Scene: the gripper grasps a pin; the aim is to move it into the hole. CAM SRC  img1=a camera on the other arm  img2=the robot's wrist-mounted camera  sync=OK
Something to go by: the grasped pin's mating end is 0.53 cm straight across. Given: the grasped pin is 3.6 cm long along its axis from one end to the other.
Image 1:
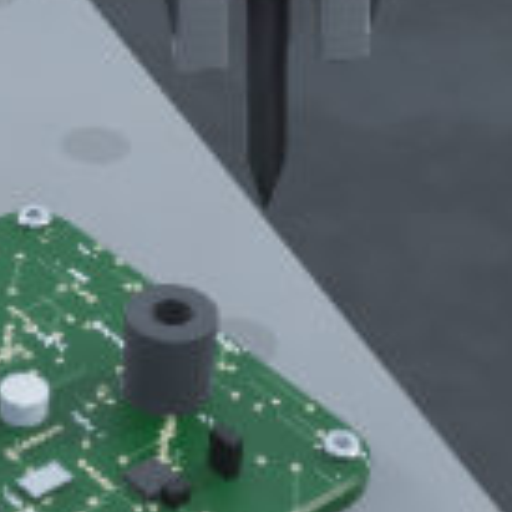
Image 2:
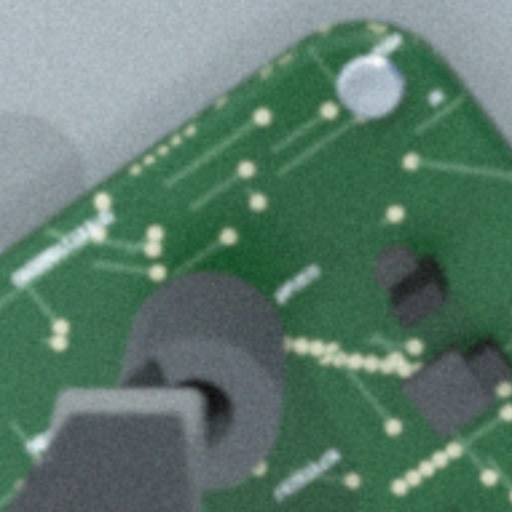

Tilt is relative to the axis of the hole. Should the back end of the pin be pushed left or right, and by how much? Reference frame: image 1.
Right, 5°
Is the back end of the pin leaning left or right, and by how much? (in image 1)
Left, 5°
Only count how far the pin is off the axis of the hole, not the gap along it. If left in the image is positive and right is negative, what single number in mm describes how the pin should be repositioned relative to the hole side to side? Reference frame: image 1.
+11 mm
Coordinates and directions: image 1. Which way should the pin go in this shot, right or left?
It should go left.
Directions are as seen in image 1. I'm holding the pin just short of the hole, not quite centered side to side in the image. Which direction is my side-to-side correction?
Leftward.
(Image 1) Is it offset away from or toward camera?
Away
